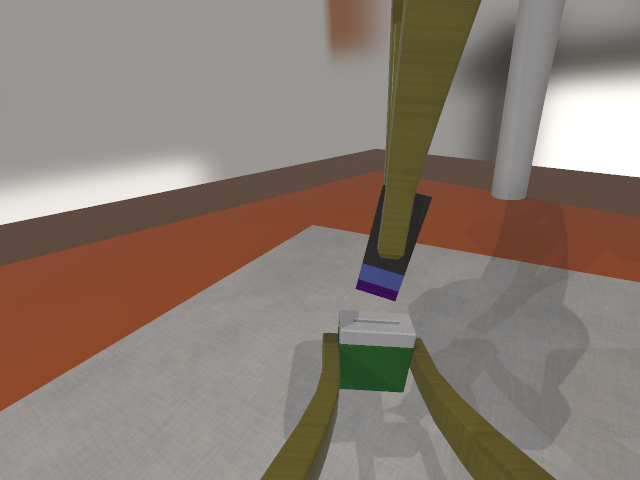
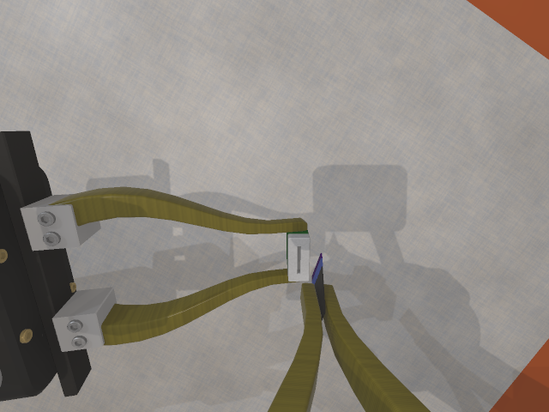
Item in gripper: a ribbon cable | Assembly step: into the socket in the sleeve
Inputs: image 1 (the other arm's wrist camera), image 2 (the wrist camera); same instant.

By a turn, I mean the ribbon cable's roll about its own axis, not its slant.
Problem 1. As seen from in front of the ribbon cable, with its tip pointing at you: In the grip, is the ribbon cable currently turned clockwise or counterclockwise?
counterclockwise
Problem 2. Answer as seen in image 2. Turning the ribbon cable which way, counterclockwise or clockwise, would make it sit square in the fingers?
counterclockwise
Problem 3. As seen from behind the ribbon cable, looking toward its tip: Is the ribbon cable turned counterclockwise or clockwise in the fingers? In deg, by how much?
10 degrees clockwise
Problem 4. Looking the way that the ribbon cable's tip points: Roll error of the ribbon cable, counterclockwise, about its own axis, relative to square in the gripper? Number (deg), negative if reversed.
-10
